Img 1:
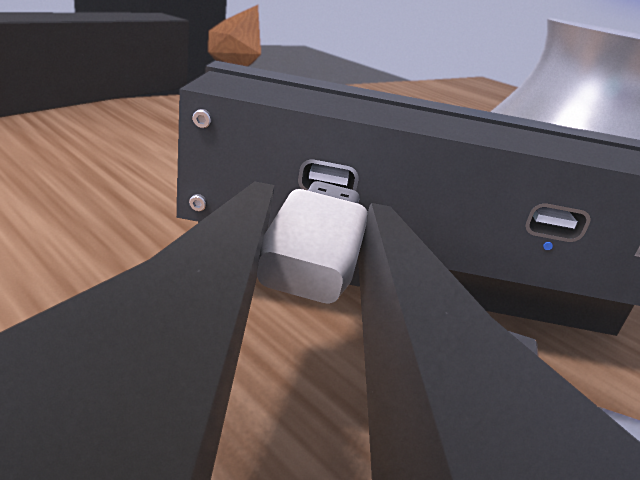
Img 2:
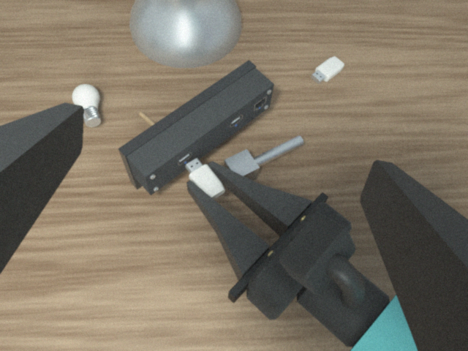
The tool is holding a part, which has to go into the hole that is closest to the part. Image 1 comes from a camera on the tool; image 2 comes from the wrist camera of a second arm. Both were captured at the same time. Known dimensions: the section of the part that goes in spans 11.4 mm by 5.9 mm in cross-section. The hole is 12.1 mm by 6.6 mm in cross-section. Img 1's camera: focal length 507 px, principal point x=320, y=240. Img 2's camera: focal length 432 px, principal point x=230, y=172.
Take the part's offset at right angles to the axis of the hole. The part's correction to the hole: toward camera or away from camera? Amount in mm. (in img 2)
Toward camera, 2.4 mm.
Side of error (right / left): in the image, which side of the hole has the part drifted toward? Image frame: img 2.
Right
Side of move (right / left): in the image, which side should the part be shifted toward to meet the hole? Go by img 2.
Left
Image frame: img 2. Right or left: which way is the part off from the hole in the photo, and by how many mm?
Right, 1.5 mm
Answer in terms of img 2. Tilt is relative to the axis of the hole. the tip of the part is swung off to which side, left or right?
right
